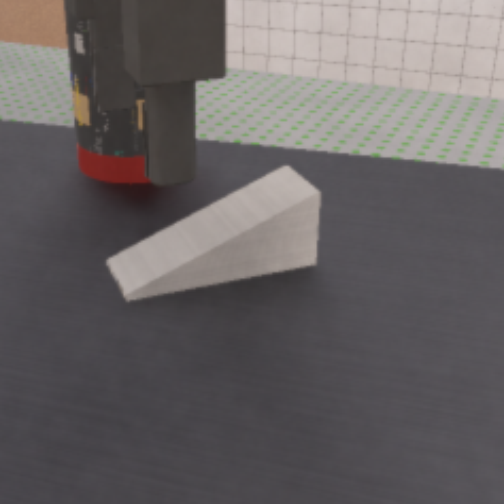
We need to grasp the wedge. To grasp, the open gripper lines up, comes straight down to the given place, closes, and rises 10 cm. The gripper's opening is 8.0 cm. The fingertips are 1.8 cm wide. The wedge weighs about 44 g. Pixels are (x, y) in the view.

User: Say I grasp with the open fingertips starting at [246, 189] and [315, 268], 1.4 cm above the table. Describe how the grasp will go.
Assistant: It's held firmly, and lifts cleanly.
